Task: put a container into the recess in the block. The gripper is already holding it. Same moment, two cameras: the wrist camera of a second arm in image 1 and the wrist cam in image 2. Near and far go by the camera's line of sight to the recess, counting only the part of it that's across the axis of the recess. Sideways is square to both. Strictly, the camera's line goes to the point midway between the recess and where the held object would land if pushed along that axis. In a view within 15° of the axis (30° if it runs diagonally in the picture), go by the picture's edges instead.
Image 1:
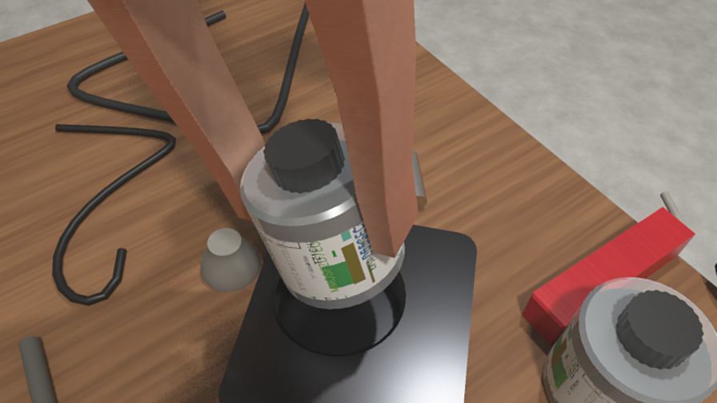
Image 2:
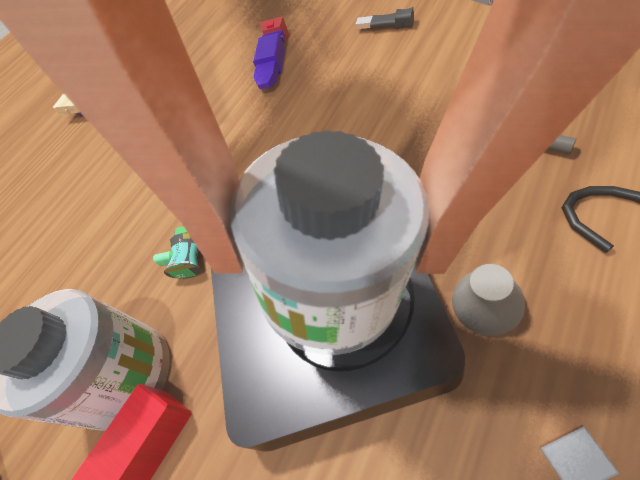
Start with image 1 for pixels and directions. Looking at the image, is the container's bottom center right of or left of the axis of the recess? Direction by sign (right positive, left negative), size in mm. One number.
+2
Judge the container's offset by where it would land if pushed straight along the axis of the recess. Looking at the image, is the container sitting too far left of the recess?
No
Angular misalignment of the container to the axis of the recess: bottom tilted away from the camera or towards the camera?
towards
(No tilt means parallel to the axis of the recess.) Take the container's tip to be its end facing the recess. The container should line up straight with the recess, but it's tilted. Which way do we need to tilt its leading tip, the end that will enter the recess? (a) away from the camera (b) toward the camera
a
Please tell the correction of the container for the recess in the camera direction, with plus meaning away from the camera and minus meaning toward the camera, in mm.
-4 mm
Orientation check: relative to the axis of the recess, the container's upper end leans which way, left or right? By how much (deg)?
left, 14 degrees
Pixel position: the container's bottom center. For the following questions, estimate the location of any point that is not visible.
(343, 258)
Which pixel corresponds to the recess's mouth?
(338, 292)
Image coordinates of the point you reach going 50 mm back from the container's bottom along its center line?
(313, 179)
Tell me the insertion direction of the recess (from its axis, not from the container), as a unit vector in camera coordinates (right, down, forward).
[-0.03, 0.61, 0.79]
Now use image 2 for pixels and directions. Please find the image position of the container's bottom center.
(328, 286)
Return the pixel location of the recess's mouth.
(342, 299)
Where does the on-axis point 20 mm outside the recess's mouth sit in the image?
(331, 281)
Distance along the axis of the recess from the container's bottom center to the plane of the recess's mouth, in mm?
24 mm
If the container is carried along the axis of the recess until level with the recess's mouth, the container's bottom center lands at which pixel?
(342, 308)
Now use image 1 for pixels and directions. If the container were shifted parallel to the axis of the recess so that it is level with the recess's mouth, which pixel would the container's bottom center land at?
(343, 285)
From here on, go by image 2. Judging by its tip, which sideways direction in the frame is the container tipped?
Left
